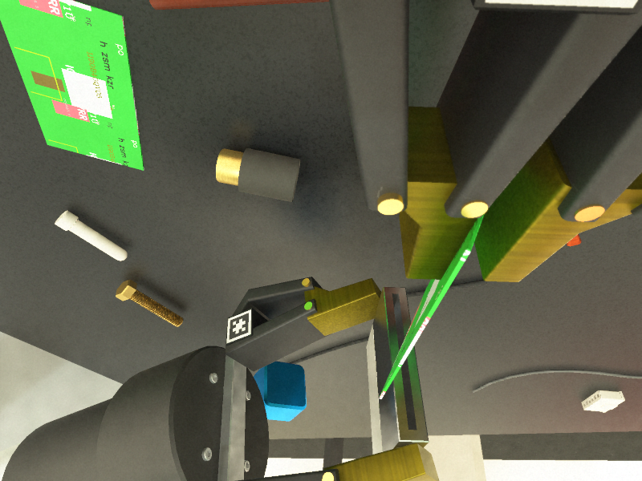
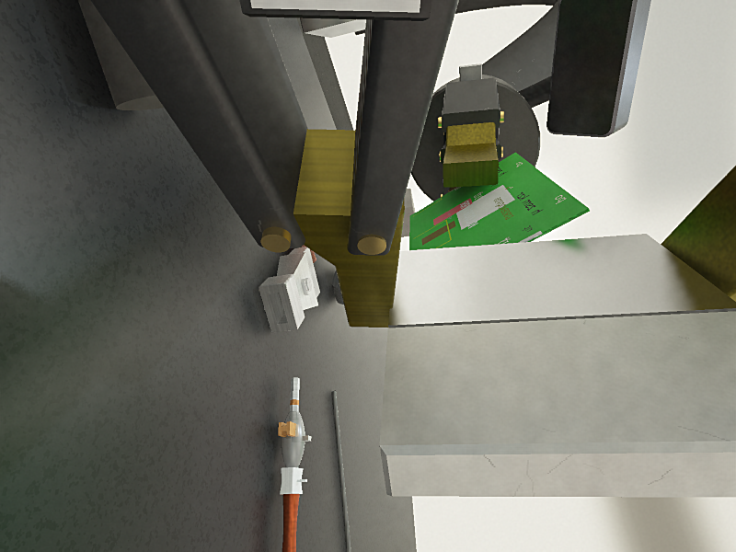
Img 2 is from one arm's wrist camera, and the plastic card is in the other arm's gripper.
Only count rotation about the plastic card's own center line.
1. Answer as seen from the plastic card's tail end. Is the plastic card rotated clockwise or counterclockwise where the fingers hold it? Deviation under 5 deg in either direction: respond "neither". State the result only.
clockwise

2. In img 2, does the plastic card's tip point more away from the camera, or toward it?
toward

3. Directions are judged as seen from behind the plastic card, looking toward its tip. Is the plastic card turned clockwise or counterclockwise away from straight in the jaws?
clockwise
